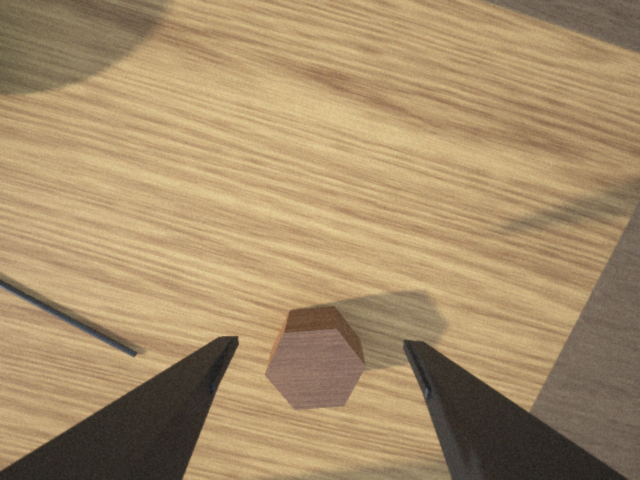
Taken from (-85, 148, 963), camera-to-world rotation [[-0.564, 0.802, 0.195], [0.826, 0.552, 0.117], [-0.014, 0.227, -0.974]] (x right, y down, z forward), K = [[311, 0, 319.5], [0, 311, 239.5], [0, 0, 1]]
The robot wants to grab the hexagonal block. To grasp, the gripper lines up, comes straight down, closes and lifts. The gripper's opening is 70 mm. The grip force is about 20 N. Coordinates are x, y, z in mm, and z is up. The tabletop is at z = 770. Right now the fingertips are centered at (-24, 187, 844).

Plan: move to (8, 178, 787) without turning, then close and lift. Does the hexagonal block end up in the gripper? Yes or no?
No

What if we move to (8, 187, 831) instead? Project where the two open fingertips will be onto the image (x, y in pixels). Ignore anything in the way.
(211, 375) and (355, 378)

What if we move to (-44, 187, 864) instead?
(252, 329) and (453, 333)

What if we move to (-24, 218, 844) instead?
(298, 375) and (458, 379)

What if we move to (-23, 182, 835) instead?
(231, 325) and (386, 329)
